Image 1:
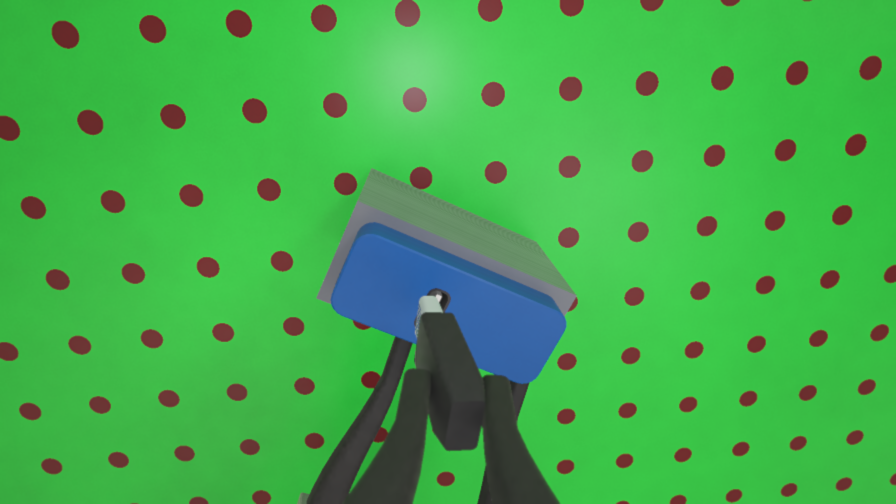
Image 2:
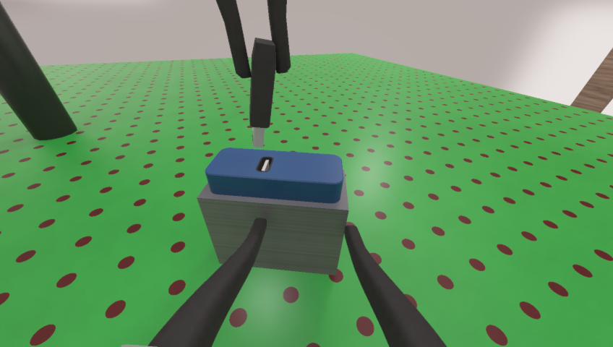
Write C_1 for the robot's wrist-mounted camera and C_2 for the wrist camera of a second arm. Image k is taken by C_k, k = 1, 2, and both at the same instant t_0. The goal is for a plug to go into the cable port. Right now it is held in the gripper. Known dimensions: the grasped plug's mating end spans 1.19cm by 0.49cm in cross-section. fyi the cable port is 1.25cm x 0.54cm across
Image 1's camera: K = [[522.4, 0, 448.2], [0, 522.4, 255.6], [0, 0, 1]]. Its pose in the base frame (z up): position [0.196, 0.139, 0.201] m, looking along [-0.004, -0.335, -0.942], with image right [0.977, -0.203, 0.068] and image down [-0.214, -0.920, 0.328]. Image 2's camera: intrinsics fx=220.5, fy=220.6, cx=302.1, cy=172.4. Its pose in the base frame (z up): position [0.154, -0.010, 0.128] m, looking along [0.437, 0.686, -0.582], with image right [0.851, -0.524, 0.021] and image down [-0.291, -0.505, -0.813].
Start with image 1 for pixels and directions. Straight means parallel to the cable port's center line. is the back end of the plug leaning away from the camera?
yes
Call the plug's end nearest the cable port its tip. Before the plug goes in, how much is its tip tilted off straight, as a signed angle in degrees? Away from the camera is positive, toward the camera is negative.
-5°
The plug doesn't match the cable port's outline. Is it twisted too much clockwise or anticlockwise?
anticlockwise
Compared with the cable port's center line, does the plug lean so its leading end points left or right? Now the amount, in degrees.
left, 8°
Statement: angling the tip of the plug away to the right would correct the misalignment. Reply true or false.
true
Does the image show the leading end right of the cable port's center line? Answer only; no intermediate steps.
no
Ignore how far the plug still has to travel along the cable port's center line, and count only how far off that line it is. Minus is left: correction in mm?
2 mm
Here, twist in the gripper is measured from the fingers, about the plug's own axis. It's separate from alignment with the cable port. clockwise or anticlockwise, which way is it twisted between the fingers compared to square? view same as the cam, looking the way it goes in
clockwise
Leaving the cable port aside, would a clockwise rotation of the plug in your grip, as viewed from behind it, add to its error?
Yes
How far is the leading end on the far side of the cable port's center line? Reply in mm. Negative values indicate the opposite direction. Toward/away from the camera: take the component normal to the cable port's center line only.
-4
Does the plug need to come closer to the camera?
No.
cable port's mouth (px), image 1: (432, 310)
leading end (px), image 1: (426, 316)
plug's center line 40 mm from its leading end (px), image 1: (462, 420)
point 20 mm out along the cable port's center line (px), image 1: (435, 345)
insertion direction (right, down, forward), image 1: [-0.07, -0.33, 0.94]
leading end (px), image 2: (257, 141)
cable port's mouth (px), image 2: (265, 163)
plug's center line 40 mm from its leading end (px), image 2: (264, 46)
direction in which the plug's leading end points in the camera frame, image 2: [-0.18, 0.79, 0.59]
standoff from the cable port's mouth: 11 mm
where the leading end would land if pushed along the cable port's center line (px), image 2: (259, 160)
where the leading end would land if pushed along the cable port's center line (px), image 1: (425, 298)
